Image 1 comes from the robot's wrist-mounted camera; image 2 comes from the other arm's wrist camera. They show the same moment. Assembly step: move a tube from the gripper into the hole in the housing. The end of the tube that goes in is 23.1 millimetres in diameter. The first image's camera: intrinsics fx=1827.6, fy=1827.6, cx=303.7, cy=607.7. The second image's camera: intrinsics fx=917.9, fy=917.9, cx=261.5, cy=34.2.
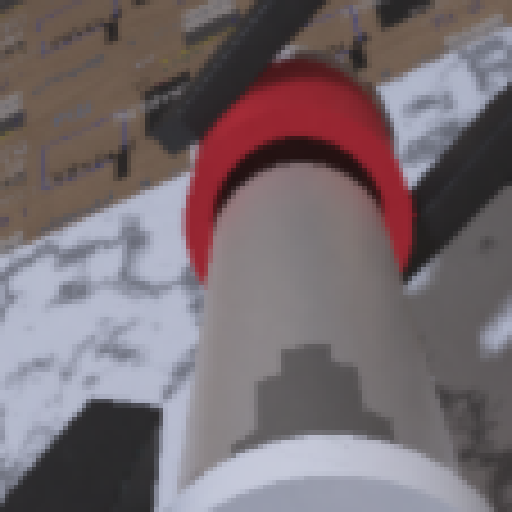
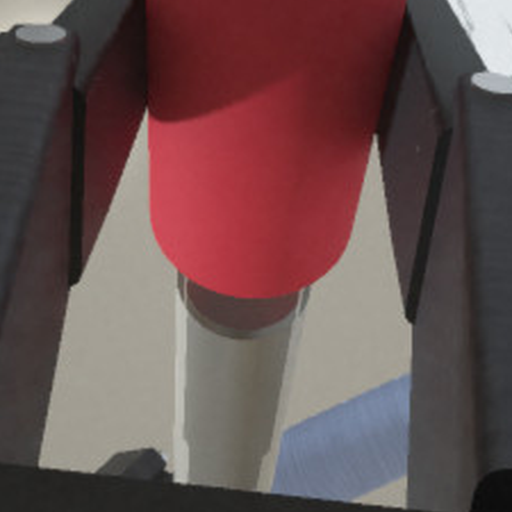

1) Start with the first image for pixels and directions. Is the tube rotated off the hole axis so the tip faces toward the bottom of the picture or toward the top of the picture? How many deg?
0°
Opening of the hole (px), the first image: x=298, y=224
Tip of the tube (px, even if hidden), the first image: x=300, y=252
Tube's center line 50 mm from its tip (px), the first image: x=308, y=351
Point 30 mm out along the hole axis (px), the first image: x=301, y=271
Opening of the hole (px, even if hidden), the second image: x=251, y=208
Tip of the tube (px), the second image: x=244, y=275
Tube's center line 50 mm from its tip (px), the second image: x=230, y=408
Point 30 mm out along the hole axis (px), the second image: x=241, y=309
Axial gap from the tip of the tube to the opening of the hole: 19 mm
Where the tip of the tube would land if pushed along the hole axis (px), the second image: x=251, y=208
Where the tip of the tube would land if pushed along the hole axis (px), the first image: x=299, y=224
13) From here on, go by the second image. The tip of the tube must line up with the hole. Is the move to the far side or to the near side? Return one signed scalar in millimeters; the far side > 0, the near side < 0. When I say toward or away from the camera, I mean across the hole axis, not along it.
0
